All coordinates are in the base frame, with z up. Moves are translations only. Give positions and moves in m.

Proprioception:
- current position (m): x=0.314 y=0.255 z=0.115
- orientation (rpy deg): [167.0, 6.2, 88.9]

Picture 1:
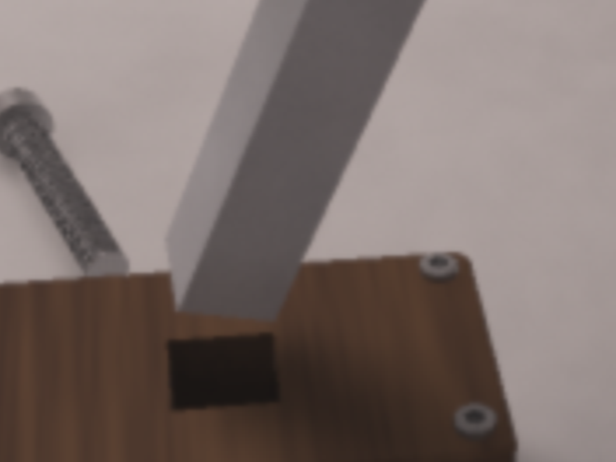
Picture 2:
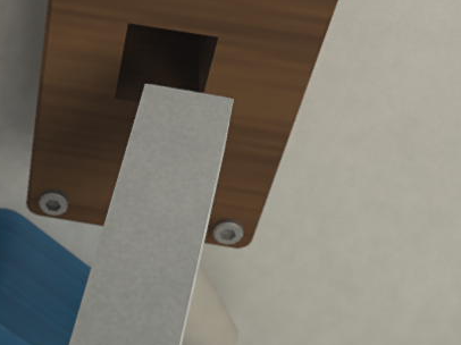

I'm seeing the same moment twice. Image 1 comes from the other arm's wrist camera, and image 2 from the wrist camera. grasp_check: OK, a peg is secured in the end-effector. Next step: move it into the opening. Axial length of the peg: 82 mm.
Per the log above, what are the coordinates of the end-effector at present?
x=0.314 y=0.255 z=0.115
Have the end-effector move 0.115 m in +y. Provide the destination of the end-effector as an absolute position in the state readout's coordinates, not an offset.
x=0.314 y=0.370 z=0.115
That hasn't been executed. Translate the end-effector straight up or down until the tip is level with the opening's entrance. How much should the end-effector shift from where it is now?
x=0.000 y=0.000 z=-0.012
